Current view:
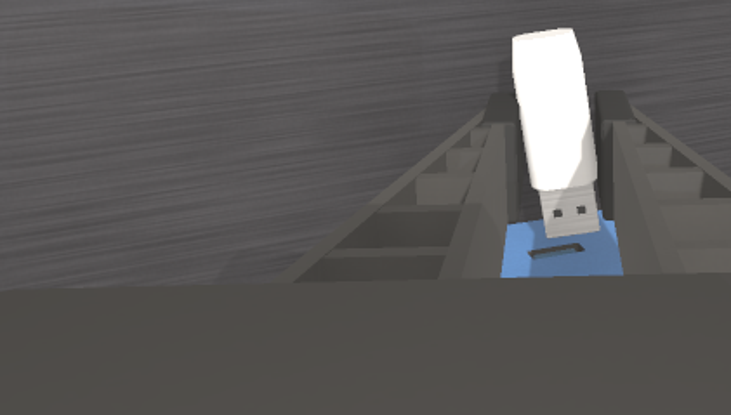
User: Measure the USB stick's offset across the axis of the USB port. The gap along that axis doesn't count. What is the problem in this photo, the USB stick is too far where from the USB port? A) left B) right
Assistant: B
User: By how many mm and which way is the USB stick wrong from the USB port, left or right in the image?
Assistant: 3.9 mm right
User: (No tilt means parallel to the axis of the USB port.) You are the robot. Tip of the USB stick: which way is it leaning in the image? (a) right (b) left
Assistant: a
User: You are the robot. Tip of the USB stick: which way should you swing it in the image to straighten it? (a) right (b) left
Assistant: b
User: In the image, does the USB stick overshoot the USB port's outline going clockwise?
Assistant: Yes.
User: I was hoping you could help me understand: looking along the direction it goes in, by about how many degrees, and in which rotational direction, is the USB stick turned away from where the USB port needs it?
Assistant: 19.9° clockwise
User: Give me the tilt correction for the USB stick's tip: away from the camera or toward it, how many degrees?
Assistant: Toward the camera, 2.1°
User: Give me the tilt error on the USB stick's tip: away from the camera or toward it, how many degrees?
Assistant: Away from the camera, 2.1°
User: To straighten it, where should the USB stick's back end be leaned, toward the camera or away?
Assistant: It should be leaned away from the camera.
